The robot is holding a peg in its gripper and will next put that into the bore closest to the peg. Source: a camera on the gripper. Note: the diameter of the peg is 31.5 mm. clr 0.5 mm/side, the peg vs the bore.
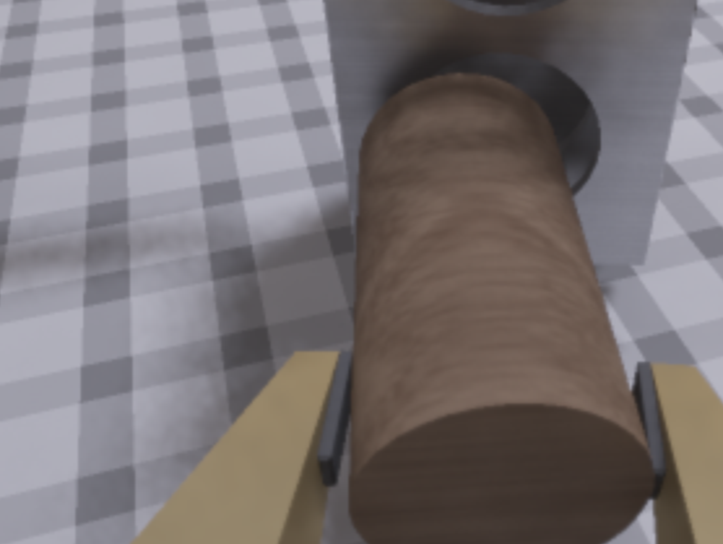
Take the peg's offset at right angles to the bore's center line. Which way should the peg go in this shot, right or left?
It should go right.

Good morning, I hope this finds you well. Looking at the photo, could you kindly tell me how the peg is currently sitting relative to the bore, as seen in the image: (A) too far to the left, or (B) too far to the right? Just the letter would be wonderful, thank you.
A

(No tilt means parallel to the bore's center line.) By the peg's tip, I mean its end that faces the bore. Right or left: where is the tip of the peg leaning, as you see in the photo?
left

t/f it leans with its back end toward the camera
true

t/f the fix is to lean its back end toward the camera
false

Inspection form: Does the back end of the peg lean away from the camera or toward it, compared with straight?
The back end leans 2° toward the camera.

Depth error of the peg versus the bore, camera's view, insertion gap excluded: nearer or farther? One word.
farther

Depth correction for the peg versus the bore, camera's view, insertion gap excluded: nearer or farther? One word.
nearer

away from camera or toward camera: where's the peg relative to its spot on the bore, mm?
away from camera, 1 mm
